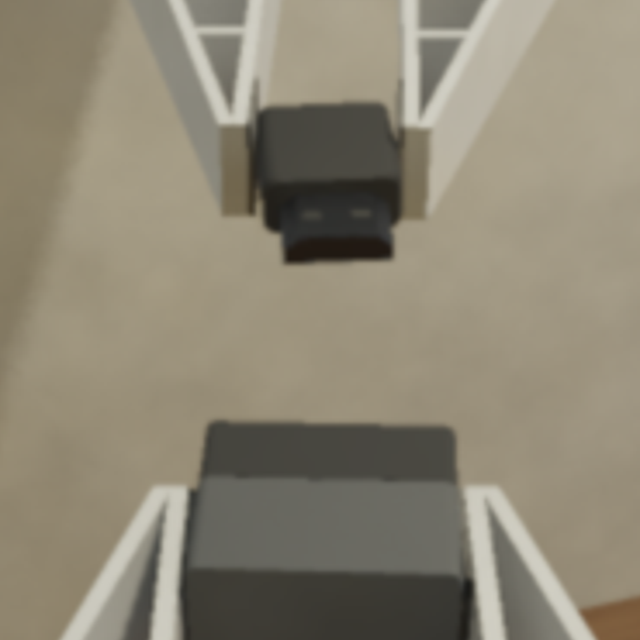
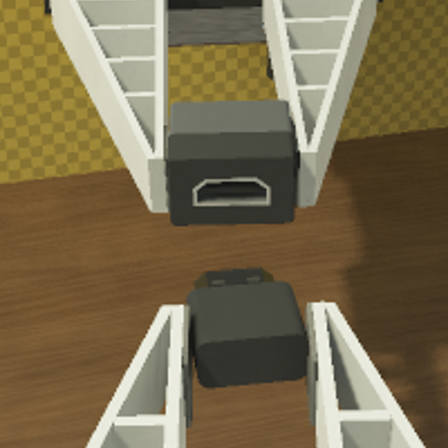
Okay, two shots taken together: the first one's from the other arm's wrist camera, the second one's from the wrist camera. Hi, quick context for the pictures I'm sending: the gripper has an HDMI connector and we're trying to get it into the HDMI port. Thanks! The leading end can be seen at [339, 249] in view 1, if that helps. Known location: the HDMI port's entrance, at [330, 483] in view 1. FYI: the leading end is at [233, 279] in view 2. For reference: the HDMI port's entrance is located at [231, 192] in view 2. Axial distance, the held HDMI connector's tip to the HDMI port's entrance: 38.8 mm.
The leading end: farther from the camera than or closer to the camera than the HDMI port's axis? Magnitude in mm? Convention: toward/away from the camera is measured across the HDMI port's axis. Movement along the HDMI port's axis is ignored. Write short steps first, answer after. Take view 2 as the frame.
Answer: View 2: leading end at [233, 279], HDMI port at [231, 192]
View 1: leading end at [339, 249], HDMI port at [330, 483]
Let g be the gap along the axis, d the offset away from view 2's camera, and s the offset to the right in view 2
s ≈ 0.0 mm
In view 2 it looks 15.4 mm out along the axis: 0.54 g + 0.84 d = 15.4
In view 1 it looks 29.1 mm out along the axis: 0.62 g - 0.78 d - 0.03 s = 29.1
Solving: g = 38.7 mm, d = -6.5 mm
Answer: closer, 6.5 mm

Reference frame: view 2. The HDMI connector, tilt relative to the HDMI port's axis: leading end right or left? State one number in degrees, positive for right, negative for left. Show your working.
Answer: Leading end at [233, 279]
20 mm back along its center line: [248, 340]
If it were straight, that would be at [234, 353]
The difference has a component of 13.8 px right
At about 6.16 px/mm, that's 13.8 / 6.16 = 2.2 mm
Its back end leans asin(2.2 / 20) = 6° that way, so its leading end points left
Answer: -6

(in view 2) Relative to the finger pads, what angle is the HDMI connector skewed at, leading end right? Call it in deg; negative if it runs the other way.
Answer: -6

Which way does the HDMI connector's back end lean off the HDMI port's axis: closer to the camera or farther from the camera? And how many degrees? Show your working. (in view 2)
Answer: Leading end at [233, 279]
20 mm back along its center line: [248, 340]
If it were straight, that would be at [234, 353]
The difference has a component of 11.7 px closer to the camera
At about 4.67 px/mm, that's 11.7 / 4.67 = 2.5 mm
Its back end leans asin(2.5 / 20) = 7° that way, so its leading end points farther from the camera
Answer: closer, 7°
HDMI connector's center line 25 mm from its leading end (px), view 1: [323, 135]
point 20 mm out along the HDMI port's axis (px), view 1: [335, 378]
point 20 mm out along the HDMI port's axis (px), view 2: [232, 247]
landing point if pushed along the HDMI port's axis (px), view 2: [231, 165]
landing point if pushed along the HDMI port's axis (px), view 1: [330, 436]
